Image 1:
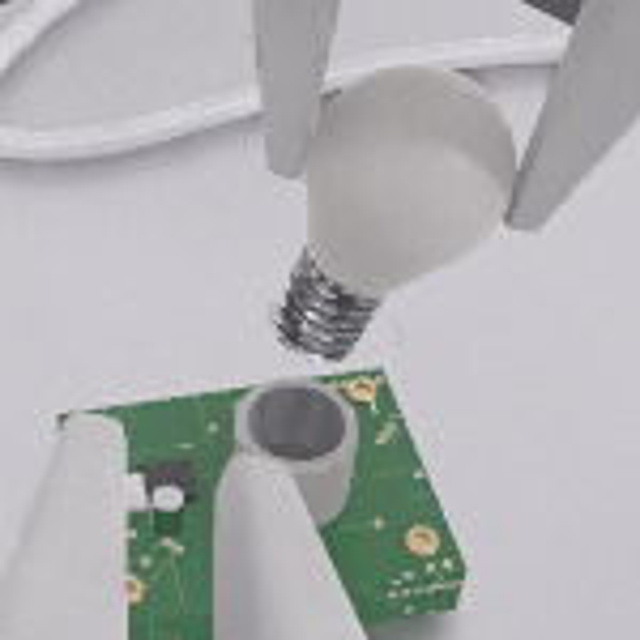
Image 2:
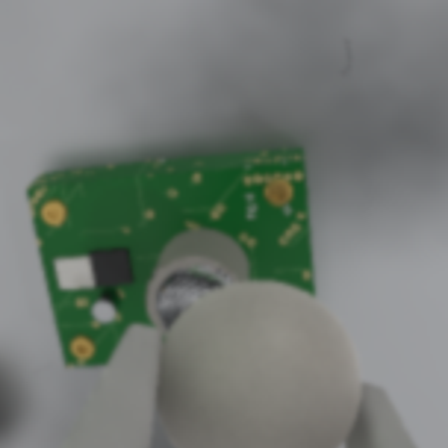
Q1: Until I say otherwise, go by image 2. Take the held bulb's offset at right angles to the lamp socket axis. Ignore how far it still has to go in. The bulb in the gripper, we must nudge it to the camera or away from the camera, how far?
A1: Away from the camera, 6.8 mm.

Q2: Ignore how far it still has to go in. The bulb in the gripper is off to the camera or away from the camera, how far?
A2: To the camera, 6.8 mm.

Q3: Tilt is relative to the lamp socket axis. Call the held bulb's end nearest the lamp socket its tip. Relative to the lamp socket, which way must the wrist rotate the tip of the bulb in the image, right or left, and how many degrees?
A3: Right, 21 degrees

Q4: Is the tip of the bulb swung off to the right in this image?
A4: No.

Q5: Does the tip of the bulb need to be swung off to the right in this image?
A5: Yes.

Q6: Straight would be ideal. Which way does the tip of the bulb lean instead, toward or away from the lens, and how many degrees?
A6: Away from the lens, 10°
